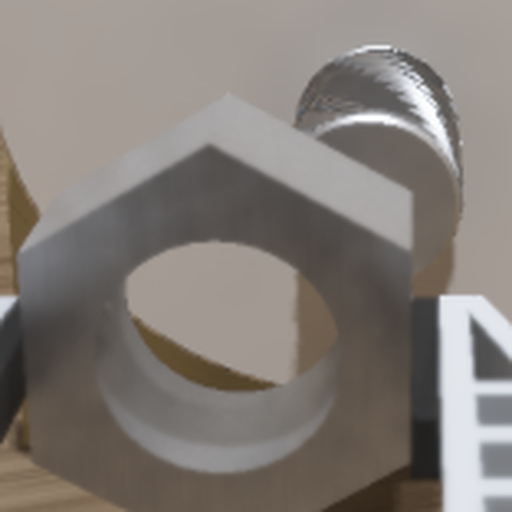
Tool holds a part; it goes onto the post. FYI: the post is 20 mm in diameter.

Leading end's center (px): (237, 288)
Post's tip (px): (369, 205)
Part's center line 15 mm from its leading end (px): (220, 350)
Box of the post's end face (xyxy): [282, 121, 455, 286]
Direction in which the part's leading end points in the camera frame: [0.01, -0.27, 0.96]
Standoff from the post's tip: 23.6 mm
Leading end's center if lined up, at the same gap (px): (361, 283)

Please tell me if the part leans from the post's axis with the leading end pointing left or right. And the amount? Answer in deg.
0°

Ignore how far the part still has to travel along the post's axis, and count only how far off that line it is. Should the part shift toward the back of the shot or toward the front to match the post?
Toward the front

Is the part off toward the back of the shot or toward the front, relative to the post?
Toward the back
